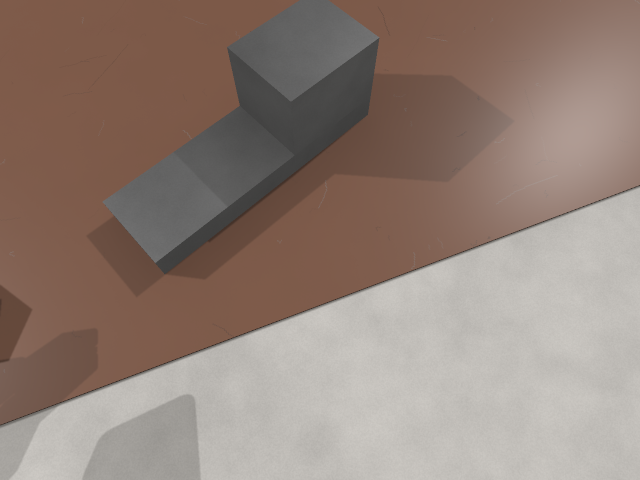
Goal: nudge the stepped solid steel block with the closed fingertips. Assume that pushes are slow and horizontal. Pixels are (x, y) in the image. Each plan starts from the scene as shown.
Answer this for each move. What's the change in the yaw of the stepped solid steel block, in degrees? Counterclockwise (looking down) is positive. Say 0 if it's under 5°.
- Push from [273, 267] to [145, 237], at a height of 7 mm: -16
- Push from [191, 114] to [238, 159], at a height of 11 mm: 29
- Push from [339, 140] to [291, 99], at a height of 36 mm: 18
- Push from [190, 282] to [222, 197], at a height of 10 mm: -16
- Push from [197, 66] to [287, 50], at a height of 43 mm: -23
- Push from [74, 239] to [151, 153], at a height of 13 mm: -14
